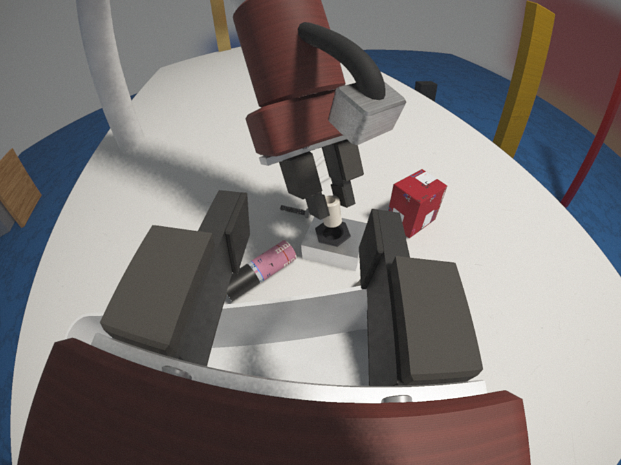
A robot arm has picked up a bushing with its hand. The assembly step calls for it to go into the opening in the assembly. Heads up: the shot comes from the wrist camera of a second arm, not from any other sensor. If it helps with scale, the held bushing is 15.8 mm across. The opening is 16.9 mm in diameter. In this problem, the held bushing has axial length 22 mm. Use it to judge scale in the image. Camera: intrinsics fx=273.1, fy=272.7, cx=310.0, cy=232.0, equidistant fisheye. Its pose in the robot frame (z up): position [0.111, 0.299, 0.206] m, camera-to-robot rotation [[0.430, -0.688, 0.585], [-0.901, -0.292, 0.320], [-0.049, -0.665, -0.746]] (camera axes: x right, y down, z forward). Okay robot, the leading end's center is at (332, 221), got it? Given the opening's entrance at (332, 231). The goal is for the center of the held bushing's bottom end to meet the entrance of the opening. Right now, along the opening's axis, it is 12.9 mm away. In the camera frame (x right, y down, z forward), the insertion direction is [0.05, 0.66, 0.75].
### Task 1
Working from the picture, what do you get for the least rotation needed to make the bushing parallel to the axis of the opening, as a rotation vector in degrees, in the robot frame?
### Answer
[8, -3, 0]

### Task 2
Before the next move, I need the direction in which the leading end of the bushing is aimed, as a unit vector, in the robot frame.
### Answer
[-0.06, -0.14, -0.99]

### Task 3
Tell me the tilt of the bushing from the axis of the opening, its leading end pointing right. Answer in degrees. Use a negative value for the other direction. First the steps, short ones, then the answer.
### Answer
Leading end at (332, 221)
20 mm back along its center line: (330, 202)
If it were straight, that would be at (332, 204)
The difference has a component of 2.7 px left
At about 1.22 px/mm, that's 2.7 / 1.22 = 2.2 mm
Its back end leans asin(2.2 / 20) = 6° that way, so its leading end points right
Answer: +6

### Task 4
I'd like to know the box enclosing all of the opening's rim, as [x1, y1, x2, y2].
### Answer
[323, 224, 341, 238]

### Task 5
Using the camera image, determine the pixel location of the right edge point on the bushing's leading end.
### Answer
(341, 220)

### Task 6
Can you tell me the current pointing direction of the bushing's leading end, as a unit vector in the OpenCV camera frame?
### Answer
[0.15, 0.74, 0.66]

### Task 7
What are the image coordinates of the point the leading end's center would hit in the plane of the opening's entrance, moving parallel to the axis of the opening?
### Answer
(332, 231)

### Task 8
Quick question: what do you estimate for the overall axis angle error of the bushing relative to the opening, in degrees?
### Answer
9 degrees
